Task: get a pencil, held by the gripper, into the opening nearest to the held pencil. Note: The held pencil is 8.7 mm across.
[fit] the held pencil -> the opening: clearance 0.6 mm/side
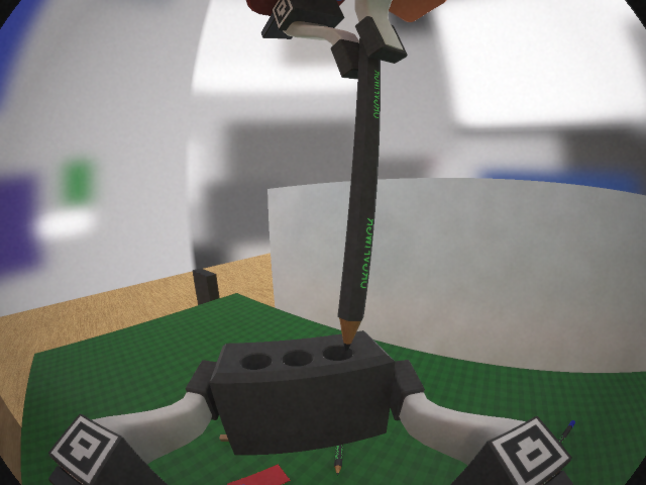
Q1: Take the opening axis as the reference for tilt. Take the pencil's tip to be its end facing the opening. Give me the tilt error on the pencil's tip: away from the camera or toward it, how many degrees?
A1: Toward the camera, 3.0°
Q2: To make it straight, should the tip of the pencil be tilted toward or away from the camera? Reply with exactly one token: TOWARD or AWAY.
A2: AWAY
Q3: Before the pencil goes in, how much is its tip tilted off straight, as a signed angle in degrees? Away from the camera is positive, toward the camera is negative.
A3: -3.0°
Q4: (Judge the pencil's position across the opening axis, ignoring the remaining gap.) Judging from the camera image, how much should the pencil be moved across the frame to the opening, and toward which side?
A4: 3 mm toward the left
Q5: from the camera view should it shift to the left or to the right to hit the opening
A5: to the left
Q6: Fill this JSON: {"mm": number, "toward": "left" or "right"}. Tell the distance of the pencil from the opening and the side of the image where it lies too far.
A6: {"mm": 3, "toward": "right"}
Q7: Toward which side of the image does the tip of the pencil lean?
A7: Left
